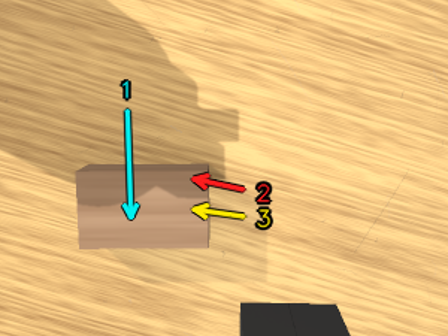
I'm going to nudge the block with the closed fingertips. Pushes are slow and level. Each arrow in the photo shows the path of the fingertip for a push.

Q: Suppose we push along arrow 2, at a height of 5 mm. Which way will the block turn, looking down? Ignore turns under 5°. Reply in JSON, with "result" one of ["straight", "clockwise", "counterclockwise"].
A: {"result": "counterclockwise"}

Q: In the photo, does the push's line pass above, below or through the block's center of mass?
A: Above it

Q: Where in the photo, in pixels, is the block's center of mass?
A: [146, 205]
